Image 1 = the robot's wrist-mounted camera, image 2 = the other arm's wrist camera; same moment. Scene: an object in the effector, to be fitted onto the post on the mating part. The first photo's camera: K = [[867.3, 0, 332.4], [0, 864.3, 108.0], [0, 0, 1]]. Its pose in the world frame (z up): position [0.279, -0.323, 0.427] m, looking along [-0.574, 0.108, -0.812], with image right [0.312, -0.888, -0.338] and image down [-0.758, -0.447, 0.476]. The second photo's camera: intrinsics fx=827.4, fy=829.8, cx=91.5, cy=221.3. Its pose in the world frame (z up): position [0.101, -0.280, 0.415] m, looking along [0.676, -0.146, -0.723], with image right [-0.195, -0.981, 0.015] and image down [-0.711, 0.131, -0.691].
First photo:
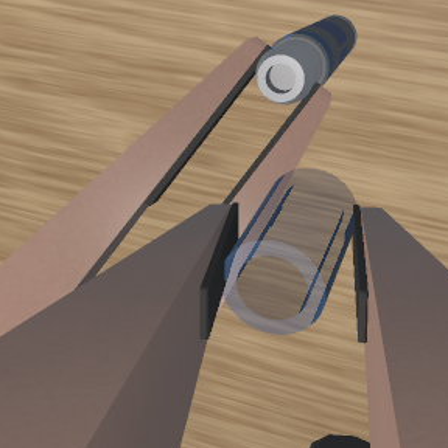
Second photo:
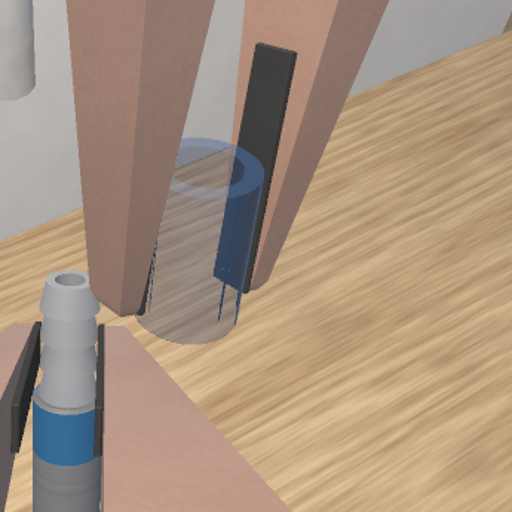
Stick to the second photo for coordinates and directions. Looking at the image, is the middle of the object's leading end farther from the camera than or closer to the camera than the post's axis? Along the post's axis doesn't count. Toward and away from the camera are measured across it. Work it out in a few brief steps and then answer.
Leading end at (184, 309), post at (70, 279)
Gap along the axis ≈ 2.1 mm
Pushed straight on, it lands at (183, 322)
Its miss has a component of 37.1 px closer to the camera
Scale that way ≈ 2.59 px/mm
Offset = 37.1 / 2.59 = 14.3 mm
Answer: closer

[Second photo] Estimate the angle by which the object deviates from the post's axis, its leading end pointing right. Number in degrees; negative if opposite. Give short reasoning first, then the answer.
Leading end at (184, 309)
20 mm back along its center line: (199, 202)
If it were straight, that would be at (193, 187)
The difference has a component of 4.6 px right
At about 6.89 px/mm, that's 4.6 / 6.89 = 0.7 mm
Its tail end leans asin(0.7 / 20) = 2° that way, so its leading end points left
Answer: -2

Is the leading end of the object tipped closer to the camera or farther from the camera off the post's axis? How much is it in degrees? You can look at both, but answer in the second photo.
farther, 14°

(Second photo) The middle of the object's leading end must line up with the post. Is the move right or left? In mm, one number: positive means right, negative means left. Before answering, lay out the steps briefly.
Leading end at (184, 309), post at (70, 279)
Gap along the axis ≈ 2.1 mm
Pushed straight on, it lands at (183, 322)
Its miss has a component of 114.9 px right
Scale that way ≈ 6.02 px/mm
Offset = 114.9 / 6.02 = 19.1 mm
Answer: -19.1

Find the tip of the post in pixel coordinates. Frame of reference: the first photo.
(280, 78)

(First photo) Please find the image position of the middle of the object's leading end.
(312, 209)

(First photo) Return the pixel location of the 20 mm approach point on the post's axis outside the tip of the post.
(262, 92)

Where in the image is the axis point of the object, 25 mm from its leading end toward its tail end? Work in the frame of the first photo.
(274, 284)

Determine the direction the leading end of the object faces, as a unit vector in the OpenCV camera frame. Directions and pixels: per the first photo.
[0.21, -0.35, 0.91]

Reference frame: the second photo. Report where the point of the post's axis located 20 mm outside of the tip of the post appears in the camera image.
(72, 169)

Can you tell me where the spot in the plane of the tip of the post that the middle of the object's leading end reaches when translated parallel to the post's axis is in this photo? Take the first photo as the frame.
(313, 206)

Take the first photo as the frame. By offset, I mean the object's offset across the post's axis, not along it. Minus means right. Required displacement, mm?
5.8 mm

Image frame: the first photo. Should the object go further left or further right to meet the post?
left
